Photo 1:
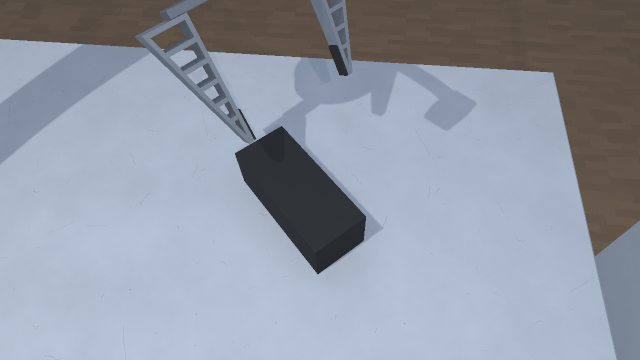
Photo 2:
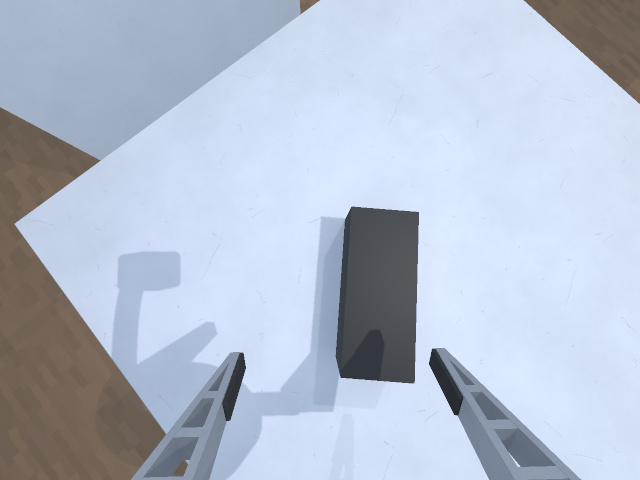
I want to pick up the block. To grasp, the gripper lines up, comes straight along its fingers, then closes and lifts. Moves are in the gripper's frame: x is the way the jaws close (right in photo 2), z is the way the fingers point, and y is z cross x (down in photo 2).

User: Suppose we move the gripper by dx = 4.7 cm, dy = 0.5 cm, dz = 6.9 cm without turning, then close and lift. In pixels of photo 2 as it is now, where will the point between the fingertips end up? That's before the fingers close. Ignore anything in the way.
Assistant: (390, 289)

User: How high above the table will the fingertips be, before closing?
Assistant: 2.5 cm

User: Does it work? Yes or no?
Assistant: Yes

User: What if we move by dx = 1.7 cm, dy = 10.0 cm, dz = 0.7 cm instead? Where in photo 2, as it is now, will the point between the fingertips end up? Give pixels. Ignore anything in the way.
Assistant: (359, 458)

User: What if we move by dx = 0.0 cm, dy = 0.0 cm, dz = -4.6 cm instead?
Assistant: (349, 467)

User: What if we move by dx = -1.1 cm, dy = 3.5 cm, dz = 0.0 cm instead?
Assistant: (316, 405)

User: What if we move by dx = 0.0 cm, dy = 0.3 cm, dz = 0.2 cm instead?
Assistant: (337, 359)
